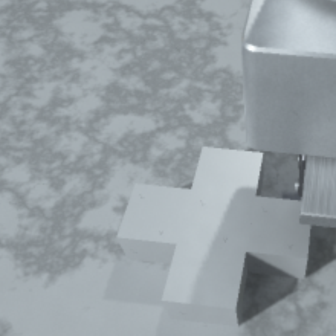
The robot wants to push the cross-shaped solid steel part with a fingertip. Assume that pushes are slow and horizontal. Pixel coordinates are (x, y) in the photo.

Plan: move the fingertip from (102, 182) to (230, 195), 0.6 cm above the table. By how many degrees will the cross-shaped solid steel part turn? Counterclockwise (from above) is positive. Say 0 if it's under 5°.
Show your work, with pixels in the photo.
In the photo, it goes mostly right.
The center of mass is at (219, 230).
The push's line passes above the center of mass.
Pushing right, above the center of mass, turns it clockwise.
Answer: -17
